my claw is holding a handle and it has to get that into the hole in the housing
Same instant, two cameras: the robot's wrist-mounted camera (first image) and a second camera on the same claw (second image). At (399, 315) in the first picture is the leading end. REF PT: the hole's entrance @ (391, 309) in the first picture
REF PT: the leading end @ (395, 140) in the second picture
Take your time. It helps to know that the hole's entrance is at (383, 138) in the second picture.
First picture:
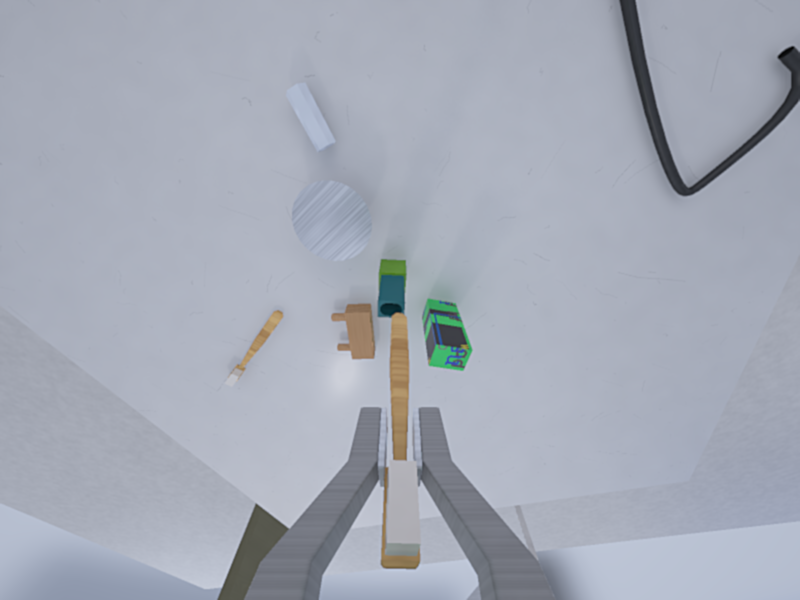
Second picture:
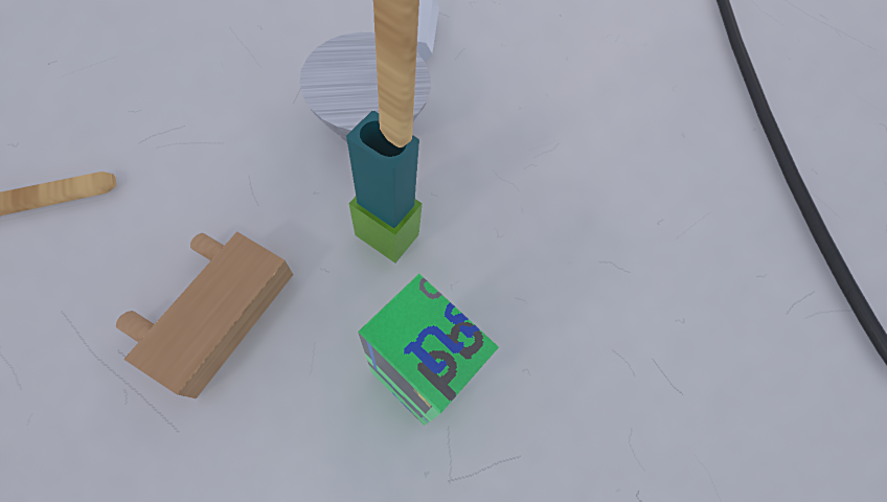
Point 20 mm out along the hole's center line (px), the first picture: (390, 326)
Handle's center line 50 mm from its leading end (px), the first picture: (399, 368)
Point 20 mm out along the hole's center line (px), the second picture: (381, 93)
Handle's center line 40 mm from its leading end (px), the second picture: (395, 29)
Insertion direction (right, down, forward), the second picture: [-0.10, 0.40, 0.91]
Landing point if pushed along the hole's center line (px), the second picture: (395, 150)
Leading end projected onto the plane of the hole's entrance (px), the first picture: (399, 311)

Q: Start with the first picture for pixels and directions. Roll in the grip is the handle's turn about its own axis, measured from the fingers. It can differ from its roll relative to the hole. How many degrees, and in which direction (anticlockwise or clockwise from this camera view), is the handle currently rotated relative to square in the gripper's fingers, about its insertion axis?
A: 5°, clockwise

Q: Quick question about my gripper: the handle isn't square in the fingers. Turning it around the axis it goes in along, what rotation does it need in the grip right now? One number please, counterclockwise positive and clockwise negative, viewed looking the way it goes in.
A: 5°

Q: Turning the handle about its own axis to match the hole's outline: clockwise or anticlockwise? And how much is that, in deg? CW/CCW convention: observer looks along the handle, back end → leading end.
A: Anticlockwise, 2°

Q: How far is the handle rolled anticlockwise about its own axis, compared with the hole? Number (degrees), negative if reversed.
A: -2

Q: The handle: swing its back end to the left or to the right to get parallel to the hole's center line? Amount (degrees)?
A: 0°

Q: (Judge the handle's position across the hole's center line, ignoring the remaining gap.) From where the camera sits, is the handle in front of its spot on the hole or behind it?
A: behind

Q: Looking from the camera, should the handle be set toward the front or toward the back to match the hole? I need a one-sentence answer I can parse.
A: It should be set toward the front.

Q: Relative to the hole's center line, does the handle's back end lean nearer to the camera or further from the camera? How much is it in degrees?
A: 0°

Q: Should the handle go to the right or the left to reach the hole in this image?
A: The left

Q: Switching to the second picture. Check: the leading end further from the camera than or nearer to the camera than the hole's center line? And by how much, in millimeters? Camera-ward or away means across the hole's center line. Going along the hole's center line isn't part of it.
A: Nearer, 4.5 mm

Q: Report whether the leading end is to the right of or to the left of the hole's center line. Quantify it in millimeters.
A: Right, 4.0 mm
